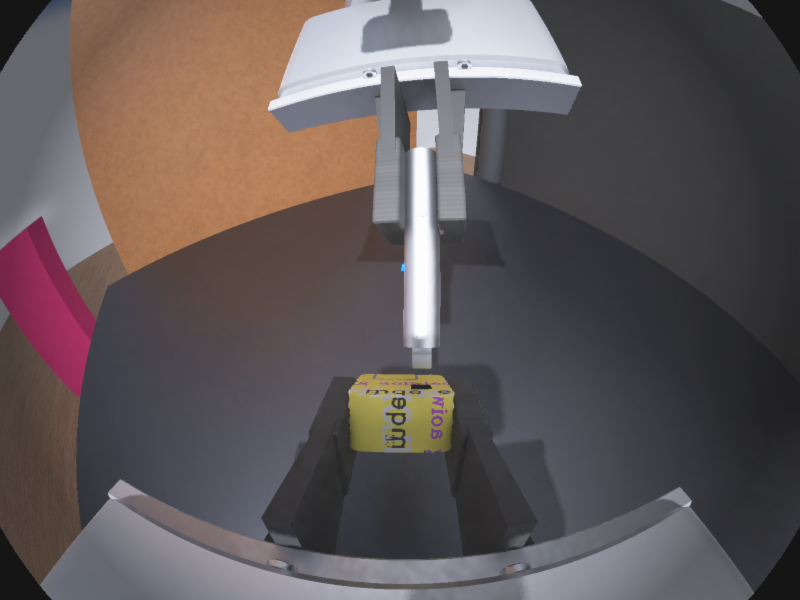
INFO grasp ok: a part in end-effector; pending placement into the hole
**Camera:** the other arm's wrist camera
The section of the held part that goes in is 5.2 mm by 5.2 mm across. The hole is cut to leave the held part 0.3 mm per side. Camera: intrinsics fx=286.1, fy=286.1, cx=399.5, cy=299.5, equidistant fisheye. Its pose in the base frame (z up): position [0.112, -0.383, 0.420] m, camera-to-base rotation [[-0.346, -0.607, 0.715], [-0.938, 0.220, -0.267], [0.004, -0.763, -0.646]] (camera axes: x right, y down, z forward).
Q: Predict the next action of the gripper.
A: It's lined up and straight, so slide it straight in.
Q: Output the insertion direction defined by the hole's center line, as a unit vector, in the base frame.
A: [-0.65, 0.25, -0.72]
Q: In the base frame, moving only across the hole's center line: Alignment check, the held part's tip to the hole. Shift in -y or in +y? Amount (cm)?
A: 0.0 cm
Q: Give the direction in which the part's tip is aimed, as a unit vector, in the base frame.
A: [-0.64, 0.25, -0.72]
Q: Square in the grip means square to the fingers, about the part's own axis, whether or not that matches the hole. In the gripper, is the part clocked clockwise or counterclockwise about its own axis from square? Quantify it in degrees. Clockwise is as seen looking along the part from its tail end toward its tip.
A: 10° counterclockwise
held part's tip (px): (421, 367)
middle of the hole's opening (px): (421, 386)
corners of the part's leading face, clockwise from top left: (411, 365), (429, 365), (431, 368), (412, 368)
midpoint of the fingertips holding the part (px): (423, 234)
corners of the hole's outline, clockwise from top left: (410, 384), (430, 384), (432, 389), (411, 389)
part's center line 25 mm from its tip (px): (422, 278)
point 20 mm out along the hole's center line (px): (422, 316)
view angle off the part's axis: 80°
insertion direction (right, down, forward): [-0.01, 1.00, -0.06]
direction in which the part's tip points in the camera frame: [-0.01, 1.00, -0.06]
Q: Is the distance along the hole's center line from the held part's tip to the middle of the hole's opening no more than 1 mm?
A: no
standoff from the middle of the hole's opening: 0.6 cm
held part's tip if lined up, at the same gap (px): (421, 367)
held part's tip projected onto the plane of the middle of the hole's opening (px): (420, 386)
